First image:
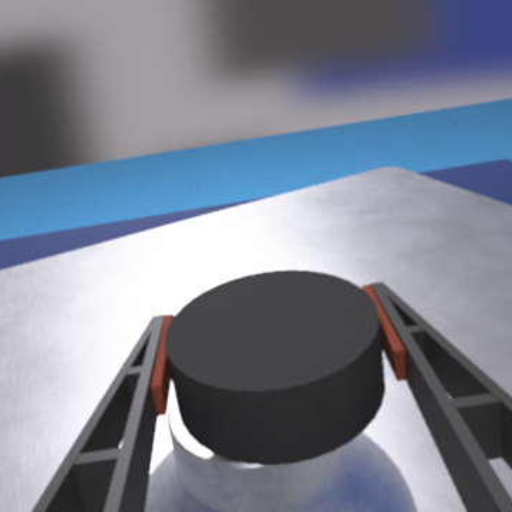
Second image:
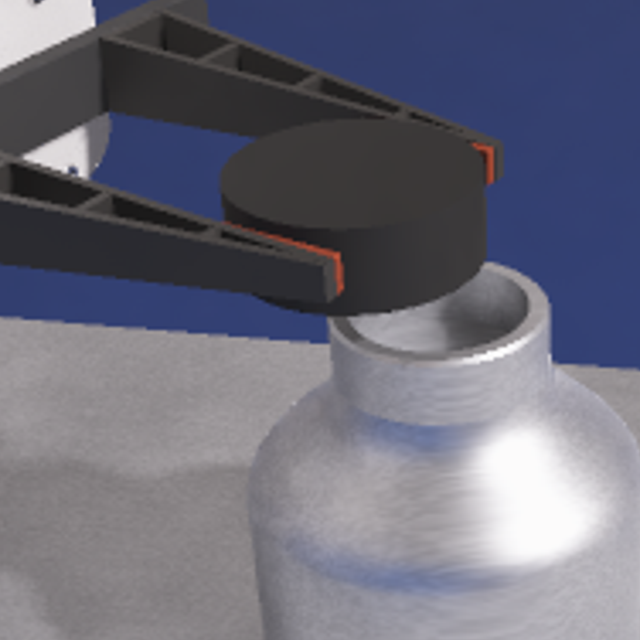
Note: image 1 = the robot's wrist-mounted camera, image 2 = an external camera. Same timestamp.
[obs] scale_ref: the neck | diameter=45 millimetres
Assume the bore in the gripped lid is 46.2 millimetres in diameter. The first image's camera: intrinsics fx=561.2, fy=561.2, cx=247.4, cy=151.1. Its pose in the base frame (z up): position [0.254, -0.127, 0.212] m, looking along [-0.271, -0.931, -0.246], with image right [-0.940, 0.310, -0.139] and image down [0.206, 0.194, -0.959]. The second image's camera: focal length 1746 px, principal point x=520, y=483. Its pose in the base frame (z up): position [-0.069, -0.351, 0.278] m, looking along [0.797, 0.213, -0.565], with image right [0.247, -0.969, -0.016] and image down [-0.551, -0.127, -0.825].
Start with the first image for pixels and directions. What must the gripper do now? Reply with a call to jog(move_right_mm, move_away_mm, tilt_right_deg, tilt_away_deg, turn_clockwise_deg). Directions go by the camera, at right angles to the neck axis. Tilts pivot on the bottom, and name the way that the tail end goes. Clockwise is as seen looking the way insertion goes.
jog(-8.5, 12.5, 0, 0, 0)
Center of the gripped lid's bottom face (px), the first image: x=279, y=384
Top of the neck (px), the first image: x=249, y=399
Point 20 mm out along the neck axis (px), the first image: x=238, y=335
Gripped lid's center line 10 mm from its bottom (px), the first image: x=274, y=348
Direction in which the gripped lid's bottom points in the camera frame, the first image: [0.14, 0.96, 0.25]
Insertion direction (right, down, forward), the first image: [0.14, 0.96, 0.25]
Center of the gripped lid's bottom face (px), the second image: x=358, y=254
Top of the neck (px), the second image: x=438, y=306
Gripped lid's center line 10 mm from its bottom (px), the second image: x=355, y=208
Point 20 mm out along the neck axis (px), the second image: x=434, y=215
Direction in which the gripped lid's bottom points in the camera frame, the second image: [0.02, 0.83, 0.56]
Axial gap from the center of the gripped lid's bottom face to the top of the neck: 12.6 mm
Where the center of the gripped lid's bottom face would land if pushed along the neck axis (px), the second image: x=363, y=311
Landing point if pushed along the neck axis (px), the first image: x=286, y=427
